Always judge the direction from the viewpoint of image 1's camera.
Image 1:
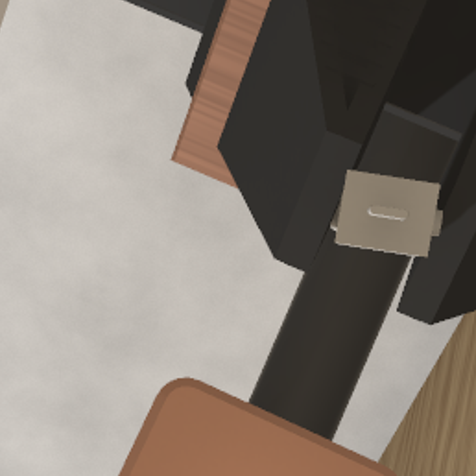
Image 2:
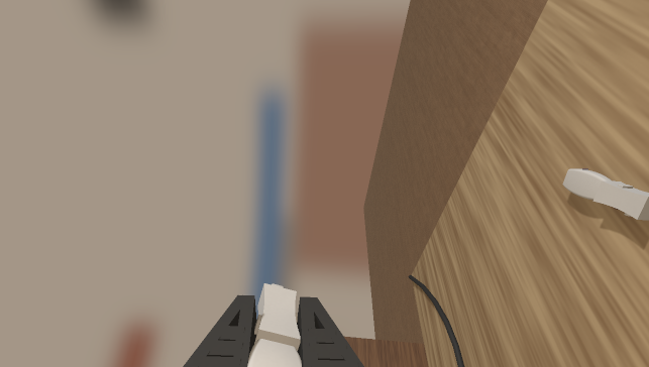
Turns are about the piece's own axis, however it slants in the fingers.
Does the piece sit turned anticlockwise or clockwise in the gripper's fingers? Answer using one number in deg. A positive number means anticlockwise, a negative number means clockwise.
14
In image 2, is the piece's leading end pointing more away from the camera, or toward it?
Away
